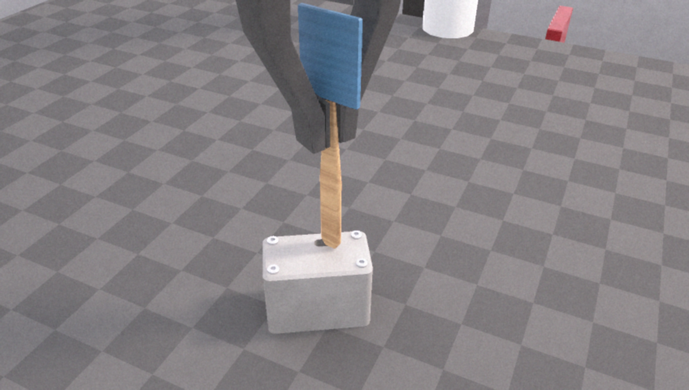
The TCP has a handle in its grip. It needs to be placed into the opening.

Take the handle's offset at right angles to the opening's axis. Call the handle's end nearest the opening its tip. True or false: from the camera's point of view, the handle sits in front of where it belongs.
True
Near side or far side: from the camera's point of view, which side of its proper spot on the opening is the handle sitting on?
Near side
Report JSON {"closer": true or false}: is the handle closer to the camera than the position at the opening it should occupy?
{"closer": true}
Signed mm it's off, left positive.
-2.4 mm
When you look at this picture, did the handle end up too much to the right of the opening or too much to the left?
right
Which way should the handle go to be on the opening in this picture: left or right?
left
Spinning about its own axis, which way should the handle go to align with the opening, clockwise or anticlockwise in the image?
It should go anticlockwise.
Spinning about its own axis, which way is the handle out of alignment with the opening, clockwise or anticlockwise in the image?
It's out clockwise.
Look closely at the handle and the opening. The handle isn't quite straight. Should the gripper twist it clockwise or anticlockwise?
anticlockwise
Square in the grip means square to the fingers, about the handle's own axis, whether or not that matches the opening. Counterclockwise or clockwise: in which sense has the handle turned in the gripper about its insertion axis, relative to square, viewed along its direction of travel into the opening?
Counterclockwise
